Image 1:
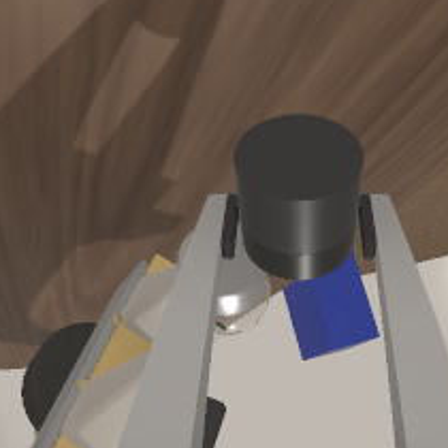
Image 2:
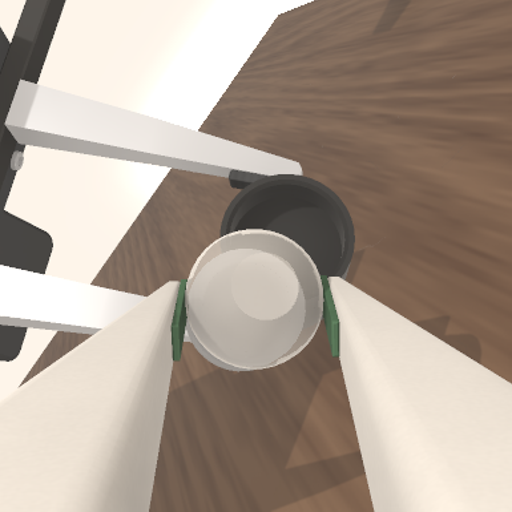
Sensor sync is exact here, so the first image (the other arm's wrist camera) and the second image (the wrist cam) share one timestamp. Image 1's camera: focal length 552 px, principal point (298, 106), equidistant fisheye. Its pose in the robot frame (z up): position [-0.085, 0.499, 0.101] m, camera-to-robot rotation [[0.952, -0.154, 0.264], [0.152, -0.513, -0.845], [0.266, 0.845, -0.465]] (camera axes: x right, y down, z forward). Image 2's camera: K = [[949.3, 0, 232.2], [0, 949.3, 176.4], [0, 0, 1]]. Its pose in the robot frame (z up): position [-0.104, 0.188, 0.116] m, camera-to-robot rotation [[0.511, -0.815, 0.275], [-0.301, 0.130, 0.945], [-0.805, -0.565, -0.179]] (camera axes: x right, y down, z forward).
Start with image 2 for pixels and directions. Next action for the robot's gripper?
Tilt the held piece's back end 8 degrees left and 6 degrees farther from the camera, pivoting on its tip. Move the held piece 9.4 mm right and 17.0 mm farther from the camera. Then slide it straight in.
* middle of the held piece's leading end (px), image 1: (221, 256)
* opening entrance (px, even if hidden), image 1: (298, 234)
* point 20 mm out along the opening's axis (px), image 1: (298, 281)
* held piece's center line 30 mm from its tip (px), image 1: (227, 305)
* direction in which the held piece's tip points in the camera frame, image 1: [0.07, -0.70, -0.72]
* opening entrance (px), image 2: (287, 236)
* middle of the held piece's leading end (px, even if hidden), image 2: (239, 315)
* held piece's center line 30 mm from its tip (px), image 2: (261, 290)
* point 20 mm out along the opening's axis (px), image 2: (289, 202)
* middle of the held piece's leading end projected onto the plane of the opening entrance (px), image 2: (240, 317)
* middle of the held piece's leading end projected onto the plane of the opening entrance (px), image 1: (221, 251)
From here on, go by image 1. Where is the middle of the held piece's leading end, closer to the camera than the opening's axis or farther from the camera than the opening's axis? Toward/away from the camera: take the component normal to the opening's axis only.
closer
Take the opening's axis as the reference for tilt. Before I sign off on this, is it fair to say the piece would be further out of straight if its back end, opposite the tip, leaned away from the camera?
Yes
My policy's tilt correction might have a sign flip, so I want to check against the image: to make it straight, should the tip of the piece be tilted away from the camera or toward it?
The tip should be tilted away from the camera.
